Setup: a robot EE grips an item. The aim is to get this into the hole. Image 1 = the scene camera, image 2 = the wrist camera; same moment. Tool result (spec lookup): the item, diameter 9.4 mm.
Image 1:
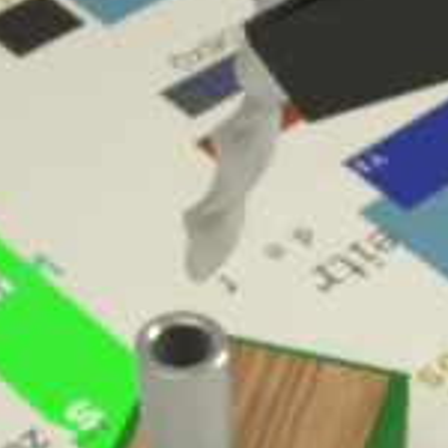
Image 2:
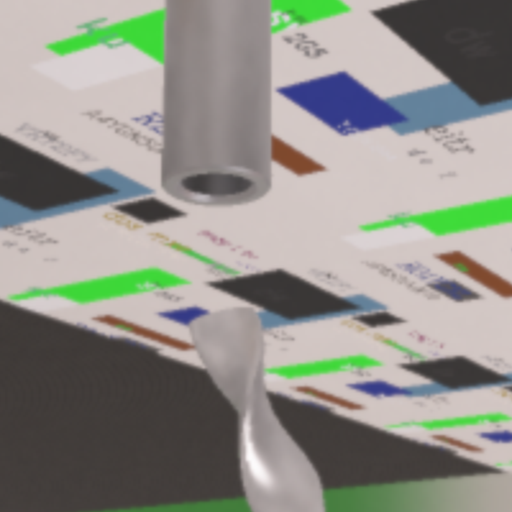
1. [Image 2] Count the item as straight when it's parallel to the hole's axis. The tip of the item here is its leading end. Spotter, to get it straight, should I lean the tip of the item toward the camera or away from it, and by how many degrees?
Toward the camera, 12°

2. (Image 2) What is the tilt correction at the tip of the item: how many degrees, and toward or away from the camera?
12° toward the camera

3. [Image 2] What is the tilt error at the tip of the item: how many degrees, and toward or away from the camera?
12° away from the camera

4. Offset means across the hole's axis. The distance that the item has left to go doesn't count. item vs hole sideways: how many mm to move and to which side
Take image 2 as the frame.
1 mm, left

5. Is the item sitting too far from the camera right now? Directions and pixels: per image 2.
No

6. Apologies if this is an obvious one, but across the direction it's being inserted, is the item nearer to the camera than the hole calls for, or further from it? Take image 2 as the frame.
nearer

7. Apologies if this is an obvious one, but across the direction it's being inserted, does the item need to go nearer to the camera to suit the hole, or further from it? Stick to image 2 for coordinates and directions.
further

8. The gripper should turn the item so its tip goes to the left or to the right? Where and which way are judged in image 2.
So the tip goes to the right.
